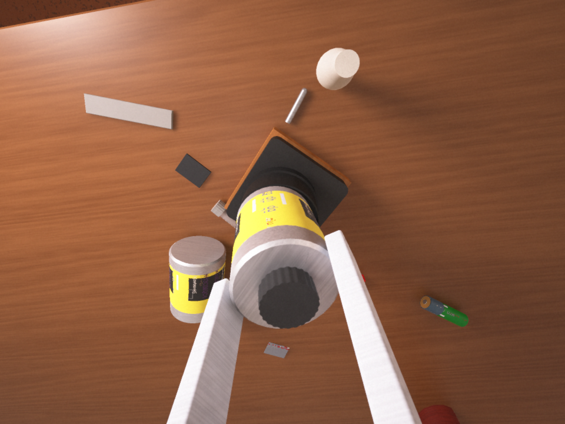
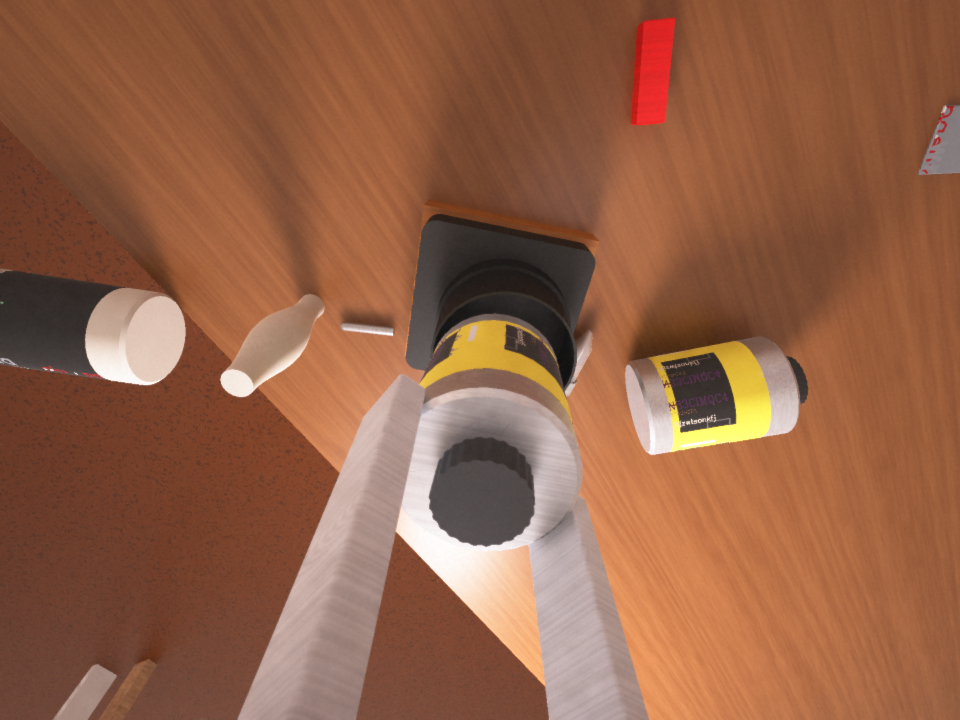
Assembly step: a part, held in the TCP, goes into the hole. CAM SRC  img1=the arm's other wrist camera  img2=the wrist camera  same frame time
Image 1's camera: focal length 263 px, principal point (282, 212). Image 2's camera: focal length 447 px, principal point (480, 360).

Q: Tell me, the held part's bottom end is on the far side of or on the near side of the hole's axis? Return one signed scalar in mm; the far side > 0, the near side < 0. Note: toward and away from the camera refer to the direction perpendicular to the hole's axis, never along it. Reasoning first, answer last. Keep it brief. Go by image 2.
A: Image 2: leading end at (494, 373), hole at (503, 361)
Image 1: leading end at (274, 220), hole at (277, 224)
Let g be the gap along the axis, d the offset away from image 2's camera, and s the offset to the right in image 2
s ≈ -4.5 mm
In image 2 it looks 6.0 mm out along the axis: 0.48 g + 0.88 d + 0.02 s = 6.0
In image 1 it looks -2.8 mm out along the axis: 0.45 g - 0.25 d + 0.86 s = -2.8
Solving: g = 4.8 mm, d = 4.3 mm
So: 4.3
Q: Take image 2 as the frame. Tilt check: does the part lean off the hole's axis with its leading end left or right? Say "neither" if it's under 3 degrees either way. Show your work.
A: Leading end at (494, 373)
50 mm back along its center line: (489, 425)
If it were straight, that would be at (493, 438)
The difference has a component of 4.4 px left
At about 2.6 px/mm, that's 4.4 / 2.6 = 1.7 mm
Its tail end leans asin(1.7 / 50) = 2° that way, so its leading end points right
So: neither
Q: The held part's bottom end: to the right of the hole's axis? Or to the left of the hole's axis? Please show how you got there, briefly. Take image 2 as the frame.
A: Leading end at (494, 373), hole at (503, 361)
Gap along the axis ≈ 4.7 mm
Pushed straight in, it lands at (494, 369)
Its miss has a component of 9.2 px left
Scale that way ≈ 2.03 px/mm
Offset = 9.2 / 2.03 = 4.5 mm
So: left
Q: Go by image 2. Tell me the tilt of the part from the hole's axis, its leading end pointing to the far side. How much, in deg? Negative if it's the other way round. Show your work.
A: Leading end at (494, 373)
50 mm back along its center line: (489, 425)
If it were straight, that would be at (493, 438)
The difference has a component of 12.7 px to the near side
At about 2.08 px/mm, that's 12.7 / 2.08 = 6.1 mm
Its tail end leans asin(6.1 / 50) = 7° that way, so its leading end points to the far side
So: 7
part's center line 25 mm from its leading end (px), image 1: (277, 235)
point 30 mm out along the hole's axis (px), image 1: (276, 242)
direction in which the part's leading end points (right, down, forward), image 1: [-0.11, -0.42, 0.90]
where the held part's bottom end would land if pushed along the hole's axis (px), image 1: (274, 218)
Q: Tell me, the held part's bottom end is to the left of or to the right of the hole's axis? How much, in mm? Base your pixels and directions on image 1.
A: left, 3.0 mm
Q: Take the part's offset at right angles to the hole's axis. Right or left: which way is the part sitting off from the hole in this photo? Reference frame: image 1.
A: left
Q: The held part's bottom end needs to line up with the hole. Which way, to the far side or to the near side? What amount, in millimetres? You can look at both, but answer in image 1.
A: far side, 5.5 mm
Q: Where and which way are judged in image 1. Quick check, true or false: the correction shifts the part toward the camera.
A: False
